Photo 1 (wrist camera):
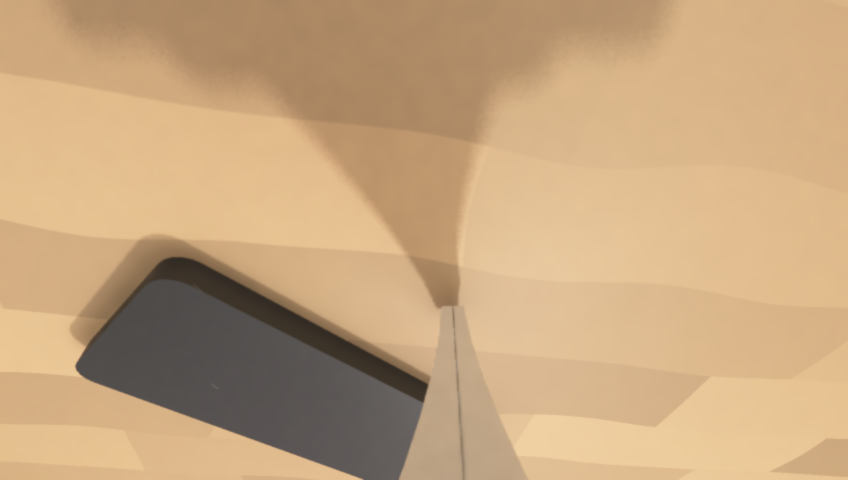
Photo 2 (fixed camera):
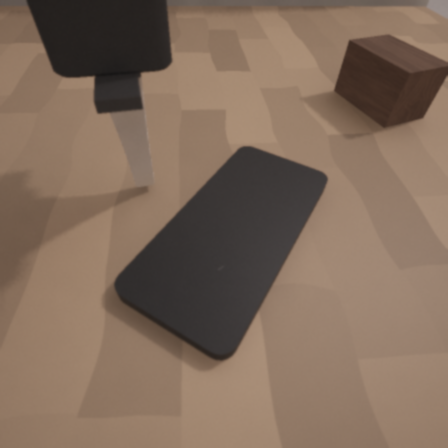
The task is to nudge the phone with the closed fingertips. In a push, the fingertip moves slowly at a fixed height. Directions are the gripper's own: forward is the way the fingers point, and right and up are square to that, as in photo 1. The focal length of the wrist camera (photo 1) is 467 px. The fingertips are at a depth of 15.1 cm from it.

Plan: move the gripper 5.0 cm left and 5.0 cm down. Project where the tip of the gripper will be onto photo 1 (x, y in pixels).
[317, 396]

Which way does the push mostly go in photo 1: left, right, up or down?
left

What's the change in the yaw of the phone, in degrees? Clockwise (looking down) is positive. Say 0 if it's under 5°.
0
